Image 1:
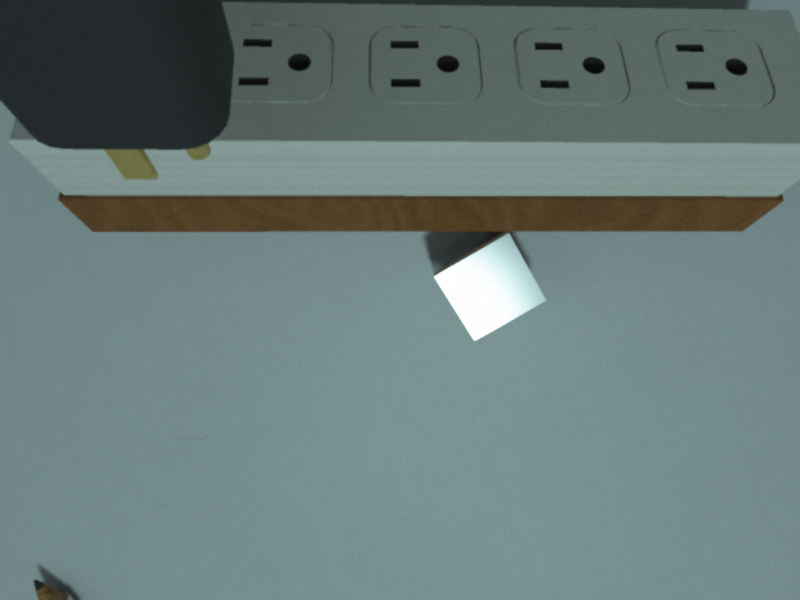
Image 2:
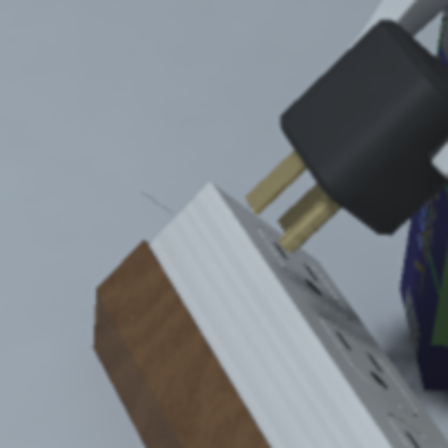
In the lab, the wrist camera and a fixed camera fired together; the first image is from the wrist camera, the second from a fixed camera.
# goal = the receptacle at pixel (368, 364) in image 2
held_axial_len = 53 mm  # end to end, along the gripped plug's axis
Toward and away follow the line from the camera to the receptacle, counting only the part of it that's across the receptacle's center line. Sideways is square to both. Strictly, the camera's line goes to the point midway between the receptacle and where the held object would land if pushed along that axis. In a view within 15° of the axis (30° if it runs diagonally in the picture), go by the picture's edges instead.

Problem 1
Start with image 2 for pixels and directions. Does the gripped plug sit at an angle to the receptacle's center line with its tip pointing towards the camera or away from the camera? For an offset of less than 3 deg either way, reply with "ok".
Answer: ok
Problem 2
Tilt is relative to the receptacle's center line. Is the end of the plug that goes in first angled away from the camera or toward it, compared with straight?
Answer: away
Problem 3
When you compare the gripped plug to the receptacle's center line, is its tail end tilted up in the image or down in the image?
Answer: Down
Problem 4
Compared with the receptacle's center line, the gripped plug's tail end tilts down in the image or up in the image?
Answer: Down
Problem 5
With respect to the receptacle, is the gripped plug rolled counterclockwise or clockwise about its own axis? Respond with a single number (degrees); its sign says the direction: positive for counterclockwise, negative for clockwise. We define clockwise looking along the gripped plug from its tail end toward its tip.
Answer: 2
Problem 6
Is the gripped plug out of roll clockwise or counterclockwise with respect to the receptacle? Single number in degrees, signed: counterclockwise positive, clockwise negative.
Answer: 2
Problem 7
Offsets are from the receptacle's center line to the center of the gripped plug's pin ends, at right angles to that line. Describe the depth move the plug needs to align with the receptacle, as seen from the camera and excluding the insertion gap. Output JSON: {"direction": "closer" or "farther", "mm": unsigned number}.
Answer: {"direction": "farther", "mm": 10.5}
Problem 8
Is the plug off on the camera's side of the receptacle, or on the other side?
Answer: the camera's side
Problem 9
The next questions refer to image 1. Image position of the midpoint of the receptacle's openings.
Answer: (276, 62)
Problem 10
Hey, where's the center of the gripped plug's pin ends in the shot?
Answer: (171, 152)
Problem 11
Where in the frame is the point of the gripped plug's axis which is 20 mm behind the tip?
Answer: (134, 80)
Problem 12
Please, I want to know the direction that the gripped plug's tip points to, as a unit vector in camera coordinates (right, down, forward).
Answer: [-0.08, 0.36, 0.93]
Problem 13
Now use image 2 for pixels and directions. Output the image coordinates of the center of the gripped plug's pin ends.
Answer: (275, 231)
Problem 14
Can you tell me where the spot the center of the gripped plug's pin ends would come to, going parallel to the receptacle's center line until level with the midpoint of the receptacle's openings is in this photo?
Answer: (249, 257)
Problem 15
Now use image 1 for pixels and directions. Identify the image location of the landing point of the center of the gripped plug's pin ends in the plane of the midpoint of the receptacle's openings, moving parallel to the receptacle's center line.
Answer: (185, 176)
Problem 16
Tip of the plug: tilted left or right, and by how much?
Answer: Left by 3°
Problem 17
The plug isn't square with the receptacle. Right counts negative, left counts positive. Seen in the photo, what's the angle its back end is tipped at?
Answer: -3°
